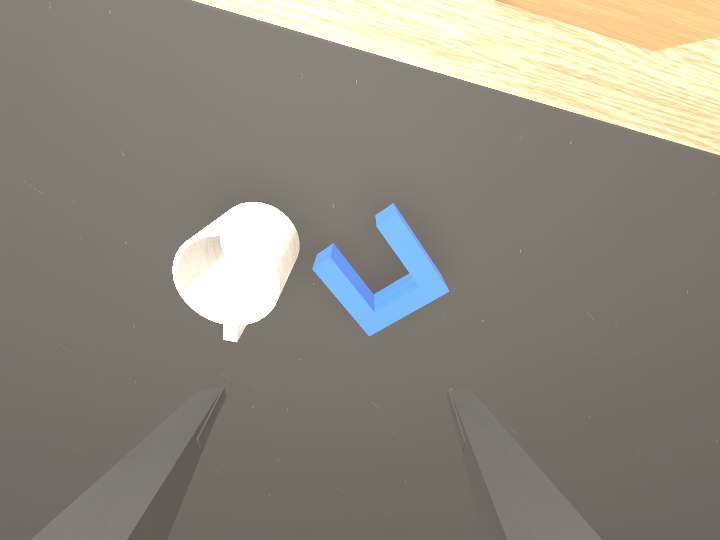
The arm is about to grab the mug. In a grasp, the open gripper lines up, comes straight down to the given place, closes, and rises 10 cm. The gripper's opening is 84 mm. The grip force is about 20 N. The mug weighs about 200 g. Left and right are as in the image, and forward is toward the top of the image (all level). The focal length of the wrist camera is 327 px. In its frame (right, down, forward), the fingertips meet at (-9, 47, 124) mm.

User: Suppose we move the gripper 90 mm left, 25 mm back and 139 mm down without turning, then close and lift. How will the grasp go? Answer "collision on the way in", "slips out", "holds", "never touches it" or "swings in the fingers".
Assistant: holds
